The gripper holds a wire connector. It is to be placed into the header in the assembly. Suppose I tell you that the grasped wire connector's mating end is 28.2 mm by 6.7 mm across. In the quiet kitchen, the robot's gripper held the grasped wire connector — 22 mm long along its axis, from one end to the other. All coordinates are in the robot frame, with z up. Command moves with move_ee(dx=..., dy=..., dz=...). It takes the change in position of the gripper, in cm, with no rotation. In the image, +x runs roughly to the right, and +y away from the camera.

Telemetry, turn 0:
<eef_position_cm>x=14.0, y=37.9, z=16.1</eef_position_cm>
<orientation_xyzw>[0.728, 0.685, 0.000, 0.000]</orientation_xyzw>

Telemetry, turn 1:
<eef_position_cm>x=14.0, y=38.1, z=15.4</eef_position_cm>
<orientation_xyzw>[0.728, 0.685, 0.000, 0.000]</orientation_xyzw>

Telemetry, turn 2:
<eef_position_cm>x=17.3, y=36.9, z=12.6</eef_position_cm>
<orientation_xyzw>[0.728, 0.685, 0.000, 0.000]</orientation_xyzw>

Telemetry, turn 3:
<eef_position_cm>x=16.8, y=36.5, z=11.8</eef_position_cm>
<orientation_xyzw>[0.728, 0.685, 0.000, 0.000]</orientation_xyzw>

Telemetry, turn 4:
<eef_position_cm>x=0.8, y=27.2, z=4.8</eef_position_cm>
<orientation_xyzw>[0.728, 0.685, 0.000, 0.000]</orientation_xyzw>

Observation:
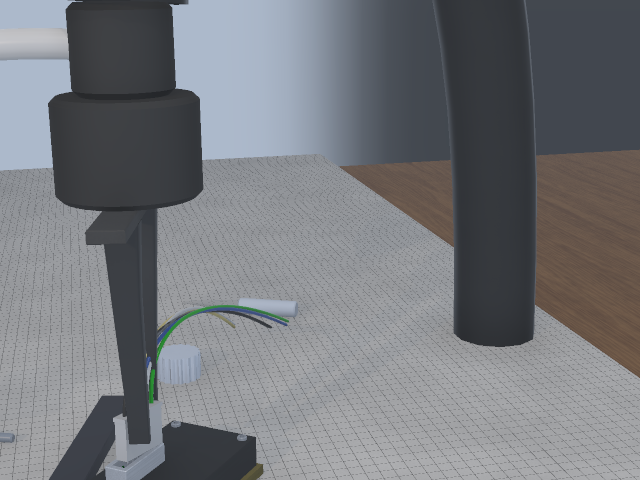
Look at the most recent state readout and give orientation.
[0.728, 0.685, 0.000, 0.000]
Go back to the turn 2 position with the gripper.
move_ee(dx=16.5, dy=9.7, dz=7.8)
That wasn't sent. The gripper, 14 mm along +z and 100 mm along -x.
move_ee(dx=-10.0, dy=0.0, dz=1.4)
